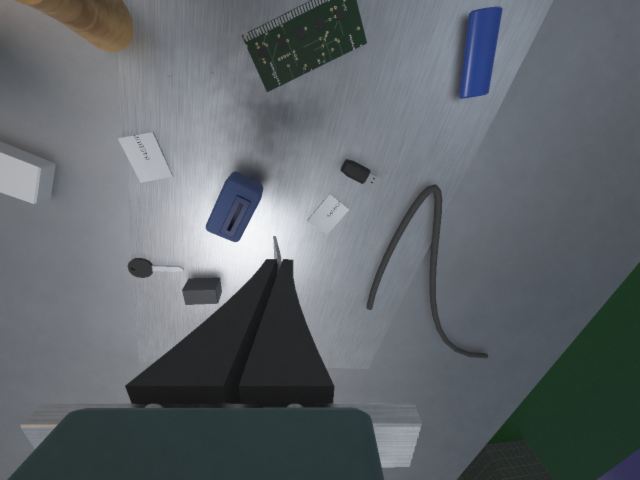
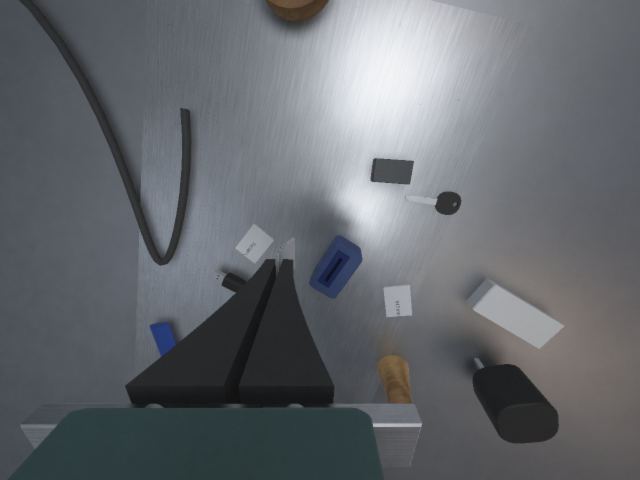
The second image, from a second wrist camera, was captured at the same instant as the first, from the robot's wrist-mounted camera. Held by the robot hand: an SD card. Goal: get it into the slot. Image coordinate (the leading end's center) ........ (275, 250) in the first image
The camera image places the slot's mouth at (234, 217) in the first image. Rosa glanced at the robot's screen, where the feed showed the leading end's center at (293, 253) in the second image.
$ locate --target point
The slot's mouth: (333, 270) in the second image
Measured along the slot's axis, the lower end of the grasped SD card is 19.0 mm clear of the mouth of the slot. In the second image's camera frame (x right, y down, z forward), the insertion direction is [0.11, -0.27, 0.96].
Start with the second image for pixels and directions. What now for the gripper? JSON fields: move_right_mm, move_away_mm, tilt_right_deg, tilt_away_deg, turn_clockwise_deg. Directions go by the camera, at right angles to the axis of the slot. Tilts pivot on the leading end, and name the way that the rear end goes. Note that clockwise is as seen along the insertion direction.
{"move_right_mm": 33.7, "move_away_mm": 10.0, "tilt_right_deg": 6, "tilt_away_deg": -3, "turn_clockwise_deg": 29}
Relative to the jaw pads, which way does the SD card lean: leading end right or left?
right
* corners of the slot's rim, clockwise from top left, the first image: (239, 202), (243, 204), (230, 231), (226, 230)
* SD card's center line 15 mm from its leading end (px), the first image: (277, 260)
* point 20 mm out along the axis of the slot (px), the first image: (230, 228)
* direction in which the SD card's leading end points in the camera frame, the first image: [-0.26, -0.43, 0.86]
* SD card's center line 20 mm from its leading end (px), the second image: (284, 263)
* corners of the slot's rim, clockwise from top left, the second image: (339, 257), (342, 259), (327, 282), (324, 280)
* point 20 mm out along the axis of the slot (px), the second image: (331, 280)
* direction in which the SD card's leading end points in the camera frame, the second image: [0.22, -0.28, 0.93]
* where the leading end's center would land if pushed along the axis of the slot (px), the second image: (298, 245)
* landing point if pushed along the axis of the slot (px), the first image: (275, 239)
